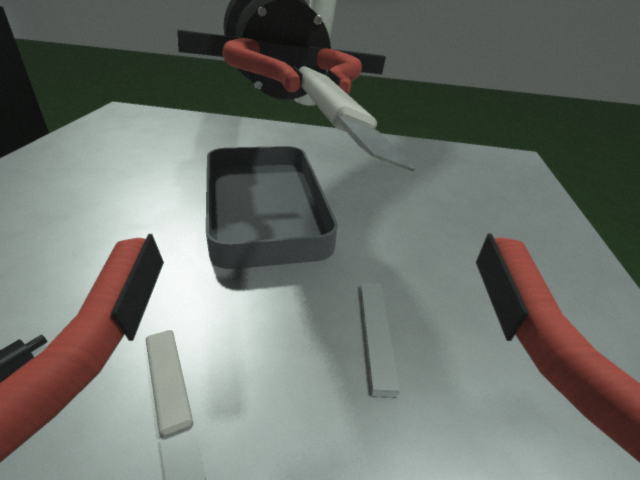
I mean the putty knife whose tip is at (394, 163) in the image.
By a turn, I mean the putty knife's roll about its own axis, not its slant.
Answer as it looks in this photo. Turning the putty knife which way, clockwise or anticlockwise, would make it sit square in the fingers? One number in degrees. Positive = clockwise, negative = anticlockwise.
-16
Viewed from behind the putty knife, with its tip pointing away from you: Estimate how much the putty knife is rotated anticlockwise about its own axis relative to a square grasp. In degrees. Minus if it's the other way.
16
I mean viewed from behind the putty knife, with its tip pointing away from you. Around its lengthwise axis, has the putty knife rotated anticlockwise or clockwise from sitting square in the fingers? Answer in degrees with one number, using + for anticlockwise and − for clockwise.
16
